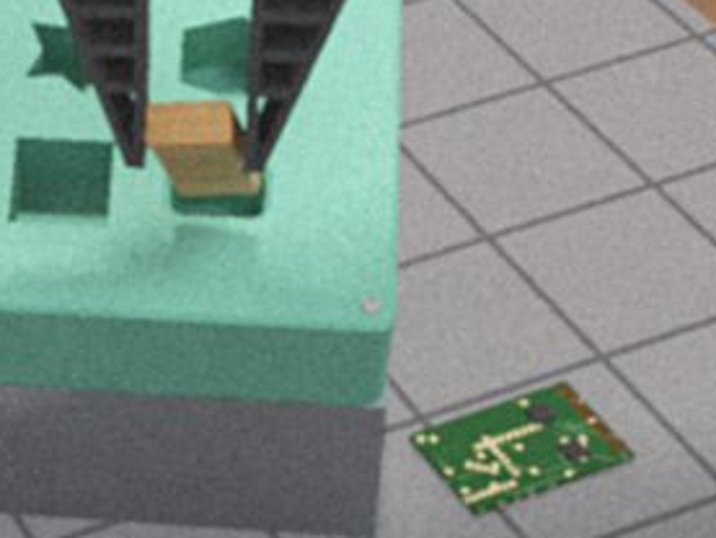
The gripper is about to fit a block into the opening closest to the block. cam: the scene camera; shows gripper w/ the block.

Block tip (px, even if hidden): [218, 174]
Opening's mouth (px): [218, 188]
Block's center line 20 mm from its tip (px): [202, 146]
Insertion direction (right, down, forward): [0.11, 0.51, 0.85]
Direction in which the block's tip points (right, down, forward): [0.30, 0.29, 0.91]
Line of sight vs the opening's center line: 30.1 degrees
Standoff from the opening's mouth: 15.6 mm
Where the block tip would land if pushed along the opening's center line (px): [217, 210]
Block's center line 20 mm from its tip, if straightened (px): [220, 125]
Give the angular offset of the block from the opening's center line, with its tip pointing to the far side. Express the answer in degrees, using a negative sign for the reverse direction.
+13.8
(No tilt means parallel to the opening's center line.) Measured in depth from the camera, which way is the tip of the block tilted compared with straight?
Away from the camera
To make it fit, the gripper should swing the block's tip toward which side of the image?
Left
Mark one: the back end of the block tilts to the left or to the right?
left
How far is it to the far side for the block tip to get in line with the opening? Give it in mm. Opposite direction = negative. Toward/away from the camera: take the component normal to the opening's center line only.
+5.4
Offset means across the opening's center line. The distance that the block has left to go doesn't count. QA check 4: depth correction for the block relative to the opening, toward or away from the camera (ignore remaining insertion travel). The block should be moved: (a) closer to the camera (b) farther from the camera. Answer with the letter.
b
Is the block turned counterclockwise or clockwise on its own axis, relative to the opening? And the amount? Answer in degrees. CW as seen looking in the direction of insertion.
0.4 degrees counterclockwise
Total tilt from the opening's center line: 17.1 degrees
